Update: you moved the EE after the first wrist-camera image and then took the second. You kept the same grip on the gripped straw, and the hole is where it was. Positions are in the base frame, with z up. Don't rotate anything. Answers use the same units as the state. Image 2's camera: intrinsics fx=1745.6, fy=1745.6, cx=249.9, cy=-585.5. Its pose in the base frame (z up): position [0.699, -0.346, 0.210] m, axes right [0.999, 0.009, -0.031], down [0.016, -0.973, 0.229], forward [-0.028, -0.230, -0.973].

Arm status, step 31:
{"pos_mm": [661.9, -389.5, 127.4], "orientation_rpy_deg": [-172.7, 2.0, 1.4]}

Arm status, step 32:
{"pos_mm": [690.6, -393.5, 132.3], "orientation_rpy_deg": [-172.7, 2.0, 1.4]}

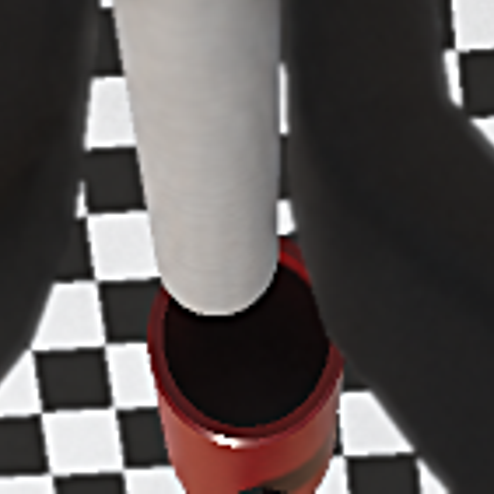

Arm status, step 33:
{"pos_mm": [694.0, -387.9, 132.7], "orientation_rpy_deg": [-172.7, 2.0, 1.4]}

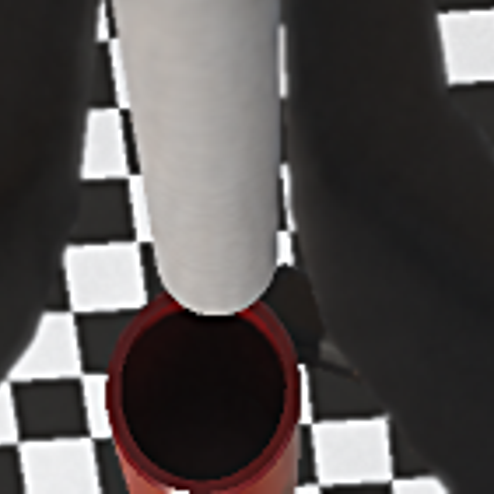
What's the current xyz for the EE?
[694.0, -387.9, 132.7]

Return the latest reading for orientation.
[-172.7, 2.0, 1.4]
